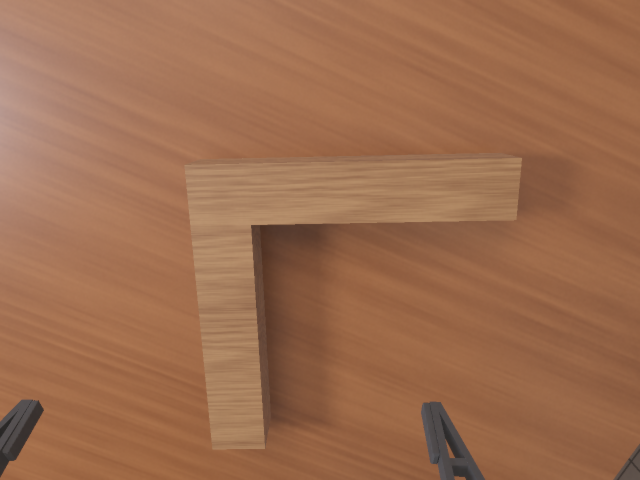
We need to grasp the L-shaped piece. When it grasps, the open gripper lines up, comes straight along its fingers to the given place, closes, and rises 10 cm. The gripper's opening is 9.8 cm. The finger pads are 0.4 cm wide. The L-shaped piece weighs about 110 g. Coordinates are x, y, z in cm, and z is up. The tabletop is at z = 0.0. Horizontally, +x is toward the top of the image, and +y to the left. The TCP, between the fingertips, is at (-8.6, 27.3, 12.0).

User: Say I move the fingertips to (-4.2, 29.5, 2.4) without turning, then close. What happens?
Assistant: A finger hits the L-shaped piece on the way in.

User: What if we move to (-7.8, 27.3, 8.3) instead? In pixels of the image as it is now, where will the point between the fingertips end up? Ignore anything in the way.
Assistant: (251, 318)

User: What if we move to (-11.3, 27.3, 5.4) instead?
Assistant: (266, 364)
